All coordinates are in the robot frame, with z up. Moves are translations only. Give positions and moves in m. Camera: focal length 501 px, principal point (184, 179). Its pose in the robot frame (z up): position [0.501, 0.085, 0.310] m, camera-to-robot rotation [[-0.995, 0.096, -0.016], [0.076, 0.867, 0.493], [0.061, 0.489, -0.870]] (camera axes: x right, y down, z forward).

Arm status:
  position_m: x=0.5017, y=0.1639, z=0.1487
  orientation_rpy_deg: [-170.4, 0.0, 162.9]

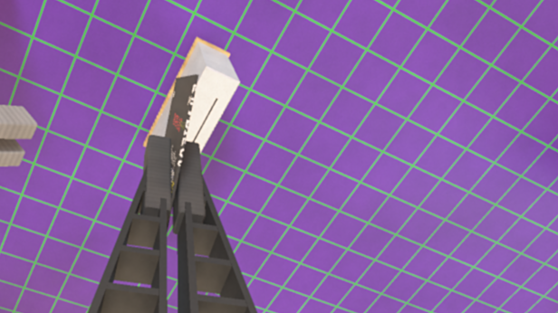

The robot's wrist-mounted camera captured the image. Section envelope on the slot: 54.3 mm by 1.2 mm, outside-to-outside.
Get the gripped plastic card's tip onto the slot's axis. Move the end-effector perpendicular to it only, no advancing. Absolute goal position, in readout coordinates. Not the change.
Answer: x=0.4866, y=0.1861, z=0.1487
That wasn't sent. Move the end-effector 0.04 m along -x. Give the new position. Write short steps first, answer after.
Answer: Now at x=0.5017, y=0.1639, z=0.1487
Move by x=-0.0400, y=0.0000, z=0.0000
x: 0.5017 - 0.0400 = 0.4617
y: 0.1639 + 0.0000 = 0.1639
z: 0.1487 + 0.0000 = 0.1487
=> x=0.4617, y=0.1639, z=0.1487
